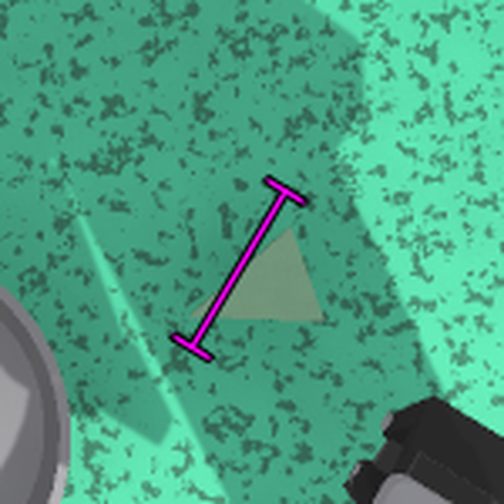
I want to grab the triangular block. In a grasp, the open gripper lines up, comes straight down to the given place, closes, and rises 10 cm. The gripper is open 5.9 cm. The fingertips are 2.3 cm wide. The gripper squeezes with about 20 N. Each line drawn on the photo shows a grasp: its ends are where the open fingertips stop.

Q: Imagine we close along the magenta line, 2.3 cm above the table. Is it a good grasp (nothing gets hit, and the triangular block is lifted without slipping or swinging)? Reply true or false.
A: true
